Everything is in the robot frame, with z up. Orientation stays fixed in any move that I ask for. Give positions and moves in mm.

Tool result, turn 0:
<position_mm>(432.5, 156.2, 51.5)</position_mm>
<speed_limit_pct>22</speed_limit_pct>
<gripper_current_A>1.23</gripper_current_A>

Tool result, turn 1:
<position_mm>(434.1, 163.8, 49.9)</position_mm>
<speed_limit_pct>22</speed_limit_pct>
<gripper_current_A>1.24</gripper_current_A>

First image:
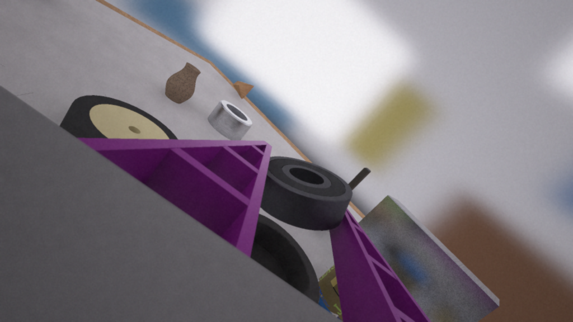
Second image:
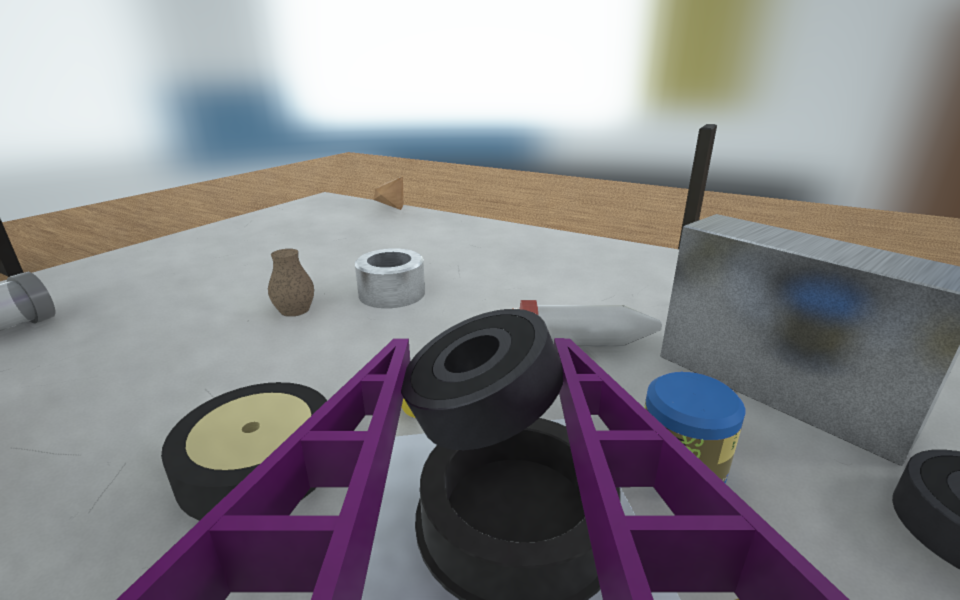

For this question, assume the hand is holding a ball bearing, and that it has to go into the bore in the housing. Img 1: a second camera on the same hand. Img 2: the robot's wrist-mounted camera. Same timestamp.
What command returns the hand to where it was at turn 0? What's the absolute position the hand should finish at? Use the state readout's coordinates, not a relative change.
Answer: (432.5, 156.2, 51.5)

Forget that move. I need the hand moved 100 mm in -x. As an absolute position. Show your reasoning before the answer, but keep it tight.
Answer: Now at (434.1, 163.8, 49.9)
Move by (-100.0, 0.0, 0.0)
x: 434.1 - 100.0 = 334.1
y: 163.8 + 0.0 = 163.8
z: 49.9 + 0.0 = 49.9
So: (334.1, 163.8, 49.9)

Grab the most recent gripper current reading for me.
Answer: 1.24 A

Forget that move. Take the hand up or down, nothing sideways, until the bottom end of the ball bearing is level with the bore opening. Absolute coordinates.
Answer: (434.1, 163.8, 25.0)
